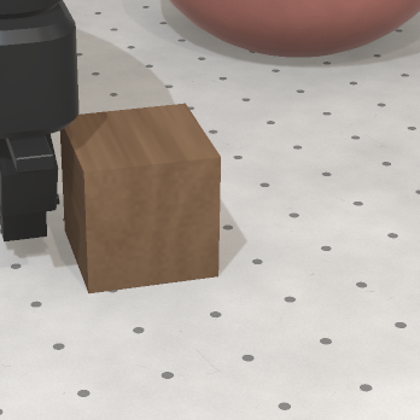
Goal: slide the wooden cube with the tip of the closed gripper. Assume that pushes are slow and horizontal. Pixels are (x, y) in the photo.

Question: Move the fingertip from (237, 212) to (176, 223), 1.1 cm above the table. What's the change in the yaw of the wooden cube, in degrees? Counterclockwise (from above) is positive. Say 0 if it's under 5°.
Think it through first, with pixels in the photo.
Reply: In the photo, it goes mostly left.
The center of mass is at (138, 195). Projected to the push's height, it's at (138, 230).
The push's line passes through the center of mass.
Pushing left, through the center of mass, slides it with almost no turn.
Answer: 0
